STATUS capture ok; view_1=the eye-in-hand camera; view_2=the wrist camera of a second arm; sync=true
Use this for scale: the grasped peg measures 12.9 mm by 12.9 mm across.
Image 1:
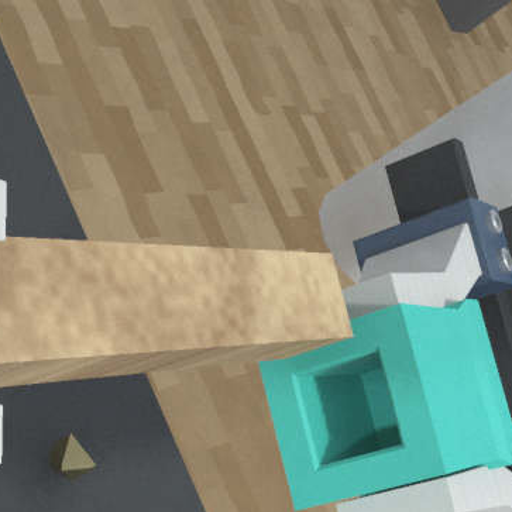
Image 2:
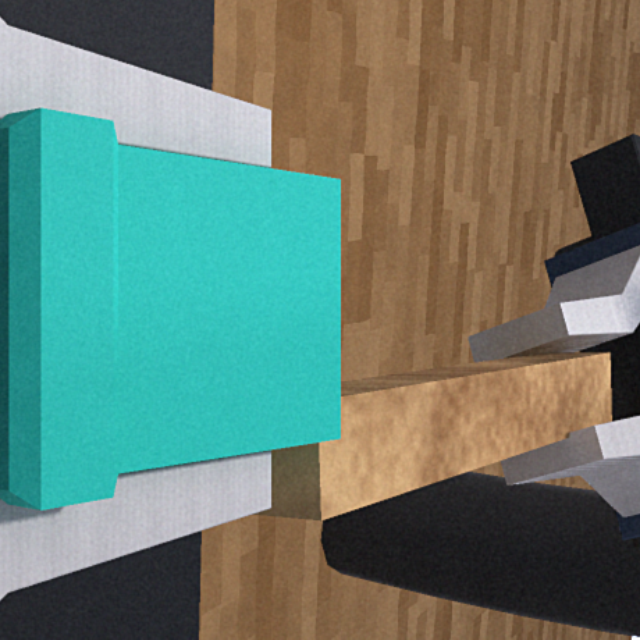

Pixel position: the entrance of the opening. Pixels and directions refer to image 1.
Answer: (346, 409)
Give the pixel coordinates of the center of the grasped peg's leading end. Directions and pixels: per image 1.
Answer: (308, 307)
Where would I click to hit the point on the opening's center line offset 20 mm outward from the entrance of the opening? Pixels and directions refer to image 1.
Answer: (281, 417)
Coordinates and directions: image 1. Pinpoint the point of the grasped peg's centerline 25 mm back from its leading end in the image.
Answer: (202, 310)
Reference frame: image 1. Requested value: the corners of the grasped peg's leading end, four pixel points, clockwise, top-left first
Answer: (265, 279), (332, 253), (353, 336), (285, 358)
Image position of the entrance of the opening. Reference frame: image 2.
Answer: (250, 309)
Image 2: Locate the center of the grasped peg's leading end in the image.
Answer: (272, 457)
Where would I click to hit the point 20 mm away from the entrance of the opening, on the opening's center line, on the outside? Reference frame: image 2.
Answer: (375, 309)
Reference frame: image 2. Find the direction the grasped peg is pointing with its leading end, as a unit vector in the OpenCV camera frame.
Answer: [-0.44, 0.02, -0.90]
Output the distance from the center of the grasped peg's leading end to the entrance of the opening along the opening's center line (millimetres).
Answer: 3
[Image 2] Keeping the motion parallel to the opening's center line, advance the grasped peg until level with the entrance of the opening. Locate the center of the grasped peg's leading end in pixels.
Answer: (248, 461)
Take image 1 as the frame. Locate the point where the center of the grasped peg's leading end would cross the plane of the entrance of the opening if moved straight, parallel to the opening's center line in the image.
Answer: (318, 308)
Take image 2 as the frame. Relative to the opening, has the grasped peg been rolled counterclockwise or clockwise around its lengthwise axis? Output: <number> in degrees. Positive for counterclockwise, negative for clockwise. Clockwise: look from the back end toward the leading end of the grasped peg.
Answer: -1.0
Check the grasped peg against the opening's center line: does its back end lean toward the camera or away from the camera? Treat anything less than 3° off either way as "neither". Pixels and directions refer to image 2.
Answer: Away
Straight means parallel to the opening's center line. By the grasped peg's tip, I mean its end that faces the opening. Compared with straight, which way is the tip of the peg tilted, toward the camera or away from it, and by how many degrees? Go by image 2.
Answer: Toward the camera, 6.2°
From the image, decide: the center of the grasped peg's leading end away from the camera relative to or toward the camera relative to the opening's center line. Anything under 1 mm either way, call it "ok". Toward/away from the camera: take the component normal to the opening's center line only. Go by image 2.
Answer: Away
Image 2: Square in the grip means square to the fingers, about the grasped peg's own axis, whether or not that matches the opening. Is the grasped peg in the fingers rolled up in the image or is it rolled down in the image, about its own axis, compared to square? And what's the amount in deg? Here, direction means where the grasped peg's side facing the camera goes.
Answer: 16.7° down
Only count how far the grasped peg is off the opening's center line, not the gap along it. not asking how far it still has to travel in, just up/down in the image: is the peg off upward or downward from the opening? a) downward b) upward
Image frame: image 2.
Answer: a
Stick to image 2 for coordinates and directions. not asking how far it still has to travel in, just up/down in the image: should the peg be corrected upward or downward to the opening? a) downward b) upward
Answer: b
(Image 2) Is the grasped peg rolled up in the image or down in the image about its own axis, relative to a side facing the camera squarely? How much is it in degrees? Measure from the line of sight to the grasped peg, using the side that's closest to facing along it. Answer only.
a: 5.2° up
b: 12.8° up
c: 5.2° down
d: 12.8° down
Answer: d
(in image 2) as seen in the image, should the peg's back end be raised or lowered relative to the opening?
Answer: it should be lowered.
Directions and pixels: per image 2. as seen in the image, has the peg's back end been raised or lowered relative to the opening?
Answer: it's been raised.
